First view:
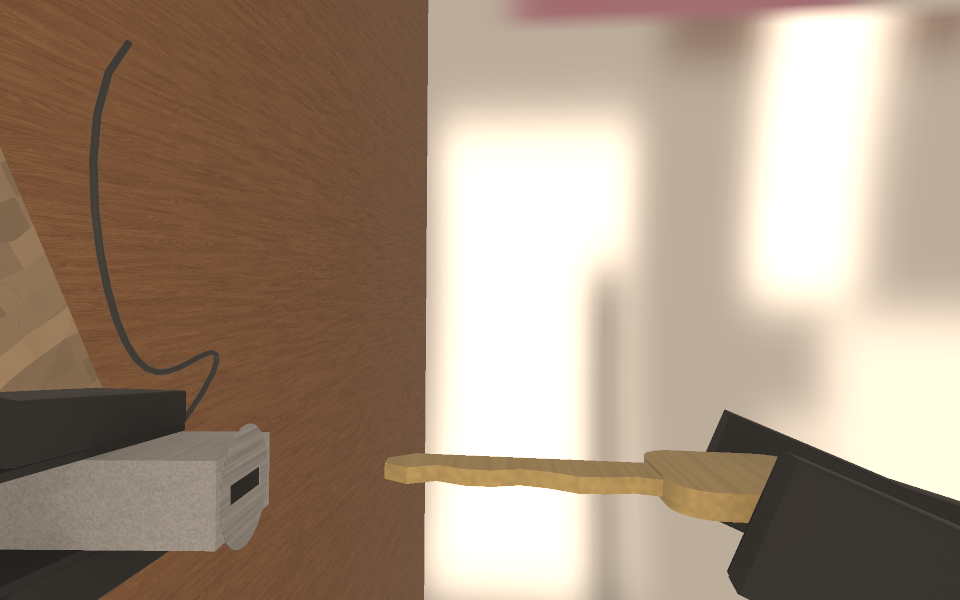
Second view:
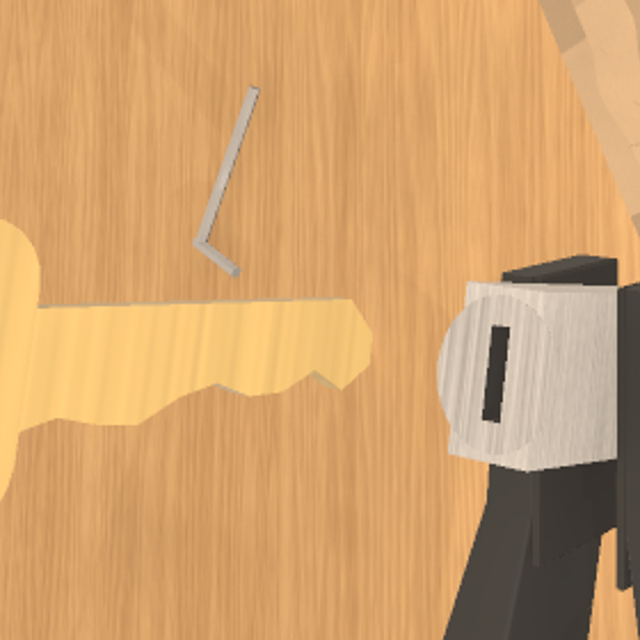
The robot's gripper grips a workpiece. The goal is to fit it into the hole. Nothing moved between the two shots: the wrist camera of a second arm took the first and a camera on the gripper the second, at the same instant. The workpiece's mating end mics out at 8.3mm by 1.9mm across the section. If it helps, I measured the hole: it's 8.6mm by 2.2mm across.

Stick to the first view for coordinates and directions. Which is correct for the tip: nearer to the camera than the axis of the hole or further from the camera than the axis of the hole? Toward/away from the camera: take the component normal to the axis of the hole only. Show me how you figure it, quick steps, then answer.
The first view: tip at [386, 467], hole at [245, 484]
The second view: tip at [362, 347], hole at [496, 373]
Let g be the gap along the axis, d the offset away from the first view's camera, and s the offset downward in the first view
s ≈ -2.1 mm
In the first view it looks 15.9 mm out along the axis: 0.94 g + 0.35 d = 15.9
In the second view it looks -2.6 mm across the axis (down is positive): -0.91 d + 0.42 s = -2.6
Solving: g = 16.2 mm, d = 1.9 mm
Answer: Further
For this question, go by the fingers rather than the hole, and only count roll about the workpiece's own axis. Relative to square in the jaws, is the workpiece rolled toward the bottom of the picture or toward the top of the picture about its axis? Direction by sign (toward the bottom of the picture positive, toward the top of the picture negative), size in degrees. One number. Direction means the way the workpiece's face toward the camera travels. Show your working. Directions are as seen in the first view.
Across its tip, its midline runs from [386, 475] to [386, 459]
Square in the fingers, that would run from [386, 475] to [386, 459]
So it's rolled about 0°
Answer: 0
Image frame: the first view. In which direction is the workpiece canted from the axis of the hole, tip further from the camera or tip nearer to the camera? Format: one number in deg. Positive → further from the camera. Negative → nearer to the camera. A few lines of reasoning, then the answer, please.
Tip at [386, 467]
30 mm back along its center line: [634, 478]
If it were straight, that would be at [632, 469]
The difference has a component of 1.0 px nearer to the camera
At about 1.94 px/mm, that's 1.0 / 1.94 = 0.5 mm
Its rear end leans asin(0.5 / 30) = 1° that way, so its tip points further from the camera
Answer: 1
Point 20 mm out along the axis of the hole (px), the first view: [414, 486]
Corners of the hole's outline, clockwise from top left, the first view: [230, 485], [259, 466], [258, 484], [230, 505]
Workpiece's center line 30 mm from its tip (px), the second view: [47, 370]
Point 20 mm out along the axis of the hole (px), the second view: [339, 381]
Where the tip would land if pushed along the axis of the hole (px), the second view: [486, 344]
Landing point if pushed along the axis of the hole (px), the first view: [253, 466]
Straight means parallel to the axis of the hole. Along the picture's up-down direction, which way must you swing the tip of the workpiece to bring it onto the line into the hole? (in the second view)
Downward
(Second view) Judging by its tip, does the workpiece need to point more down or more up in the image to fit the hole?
down
